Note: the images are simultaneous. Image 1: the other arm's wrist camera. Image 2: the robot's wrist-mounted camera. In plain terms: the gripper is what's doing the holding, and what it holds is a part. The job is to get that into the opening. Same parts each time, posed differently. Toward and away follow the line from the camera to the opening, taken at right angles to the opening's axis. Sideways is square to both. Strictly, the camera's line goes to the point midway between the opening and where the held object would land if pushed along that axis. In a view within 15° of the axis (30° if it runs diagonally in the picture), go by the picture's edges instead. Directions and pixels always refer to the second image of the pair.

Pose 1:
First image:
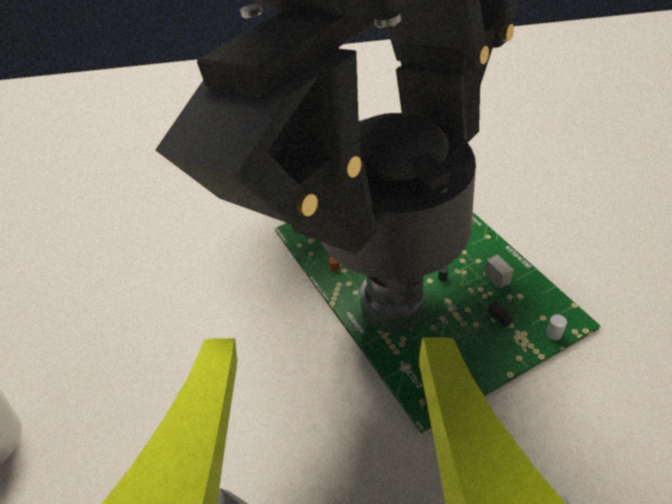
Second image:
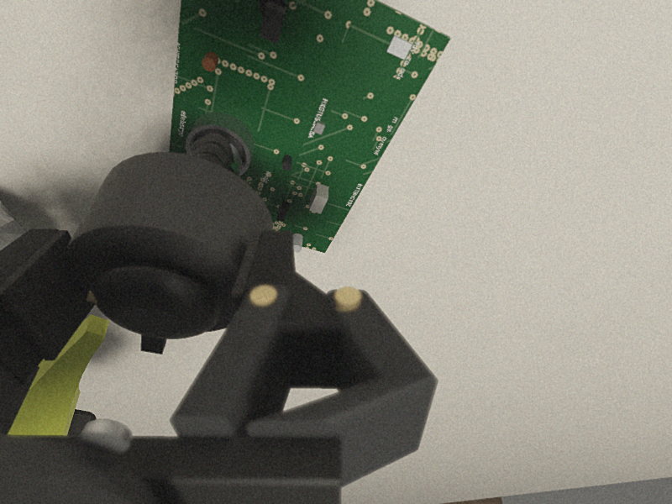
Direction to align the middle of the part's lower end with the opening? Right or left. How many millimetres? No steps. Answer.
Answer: 0.0 mm

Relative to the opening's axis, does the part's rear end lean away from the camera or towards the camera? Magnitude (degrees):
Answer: 0°

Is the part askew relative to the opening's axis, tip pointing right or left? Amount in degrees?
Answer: 0°

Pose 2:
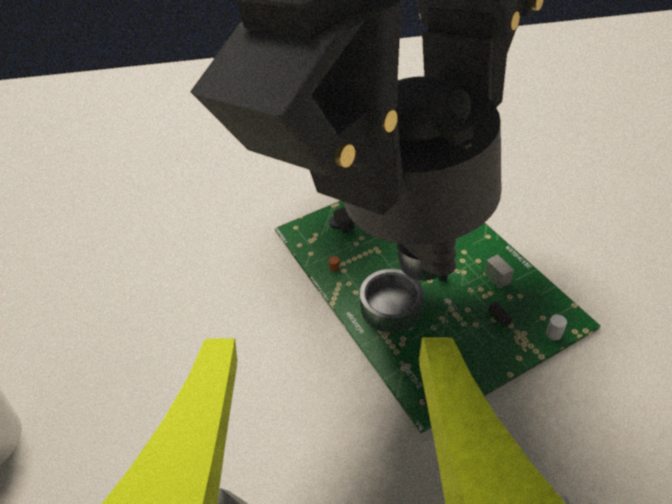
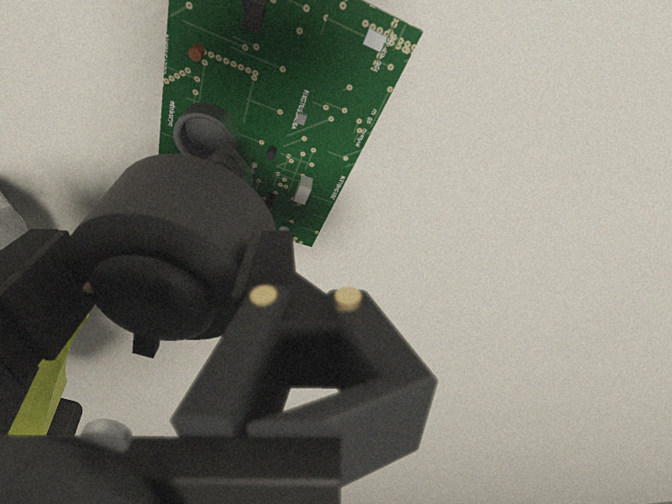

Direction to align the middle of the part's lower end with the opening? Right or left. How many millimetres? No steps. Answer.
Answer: left, 11.8 mm

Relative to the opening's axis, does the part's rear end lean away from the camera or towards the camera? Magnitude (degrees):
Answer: towards, 3°

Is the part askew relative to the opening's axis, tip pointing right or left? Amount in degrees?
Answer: right, 4°

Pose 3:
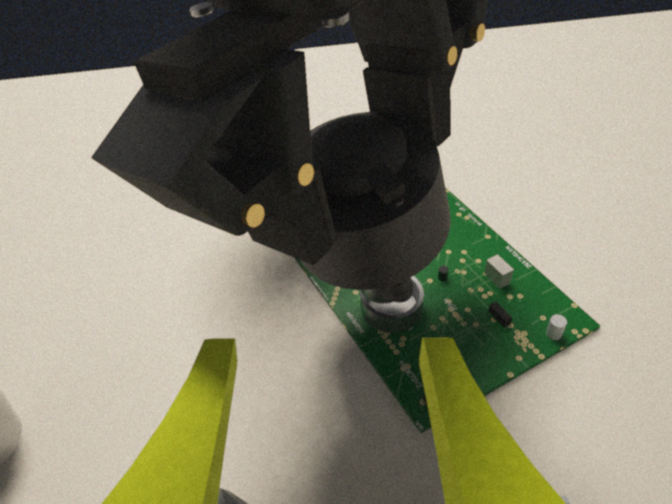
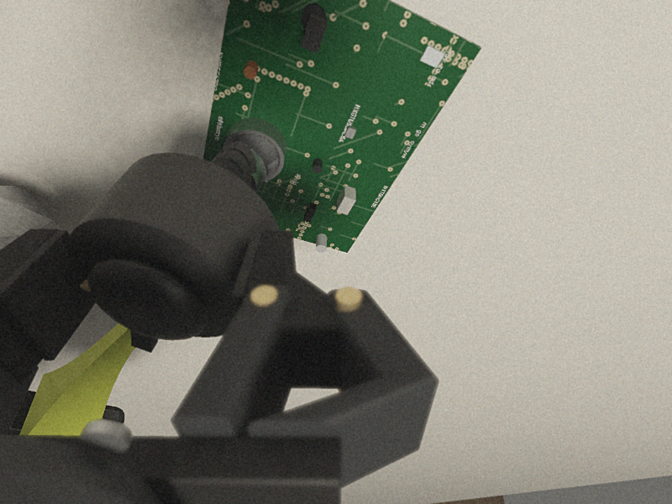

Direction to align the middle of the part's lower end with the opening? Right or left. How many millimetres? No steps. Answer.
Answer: right, 2.6 mm

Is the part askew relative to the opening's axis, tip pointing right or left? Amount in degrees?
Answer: right, 11°

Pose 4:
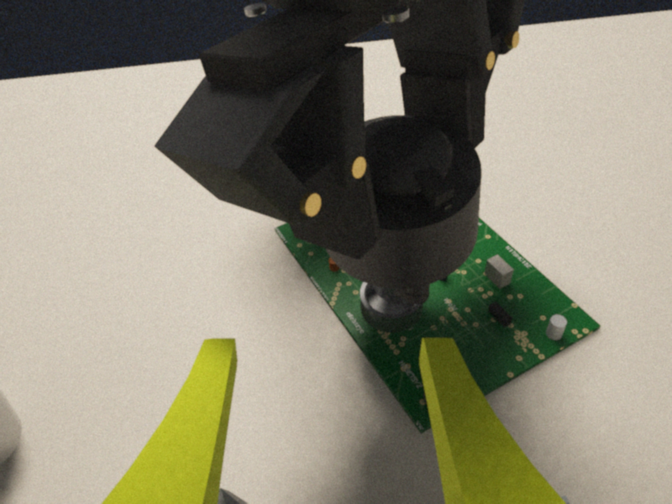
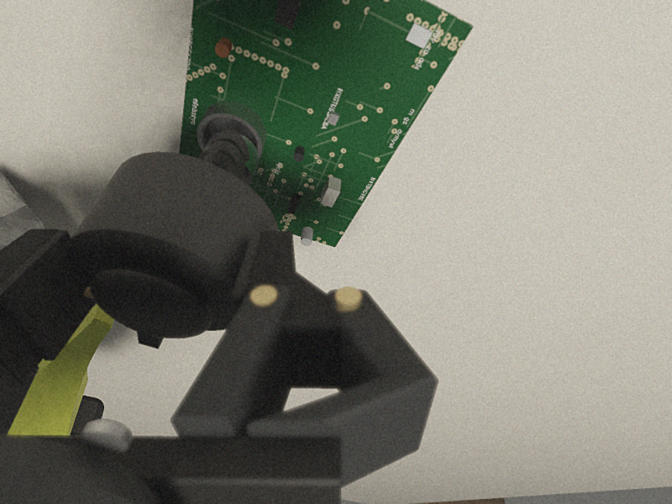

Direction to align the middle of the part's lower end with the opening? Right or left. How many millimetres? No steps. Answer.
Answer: left, 2.6 mm

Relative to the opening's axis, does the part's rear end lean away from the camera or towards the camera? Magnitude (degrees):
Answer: away, 5°

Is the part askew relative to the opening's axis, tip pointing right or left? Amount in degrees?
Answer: right, 4°

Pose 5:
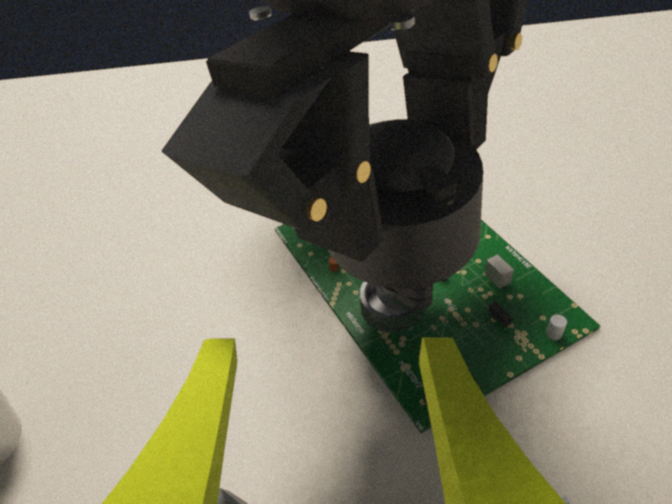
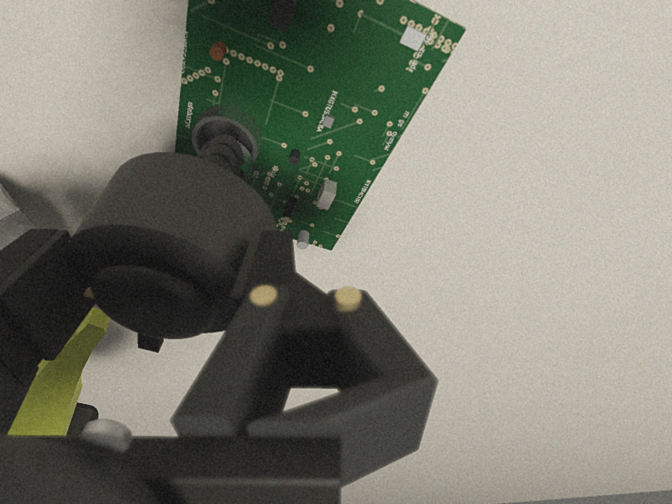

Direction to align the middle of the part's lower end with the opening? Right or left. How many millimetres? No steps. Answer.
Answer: left, 2.6 mm

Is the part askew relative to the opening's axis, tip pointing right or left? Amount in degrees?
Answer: right, 3°

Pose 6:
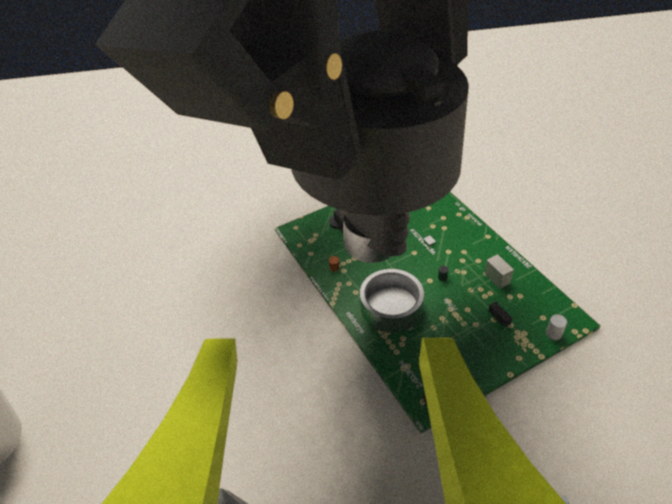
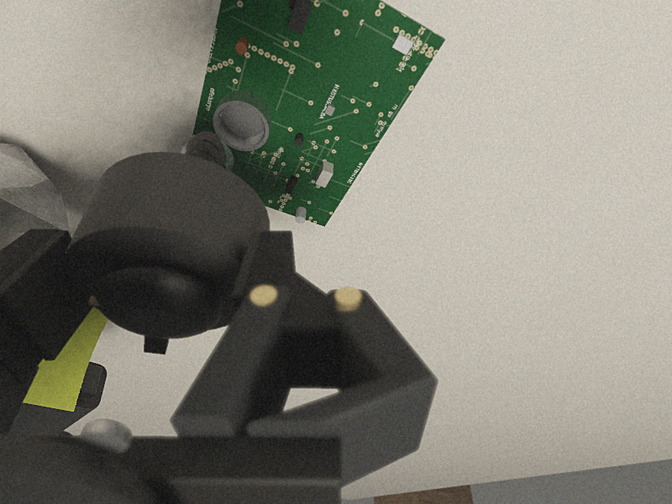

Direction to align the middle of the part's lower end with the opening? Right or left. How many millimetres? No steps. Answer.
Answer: right, 7.1 mm

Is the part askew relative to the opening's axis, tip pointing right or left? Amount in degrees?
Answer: left, 3°
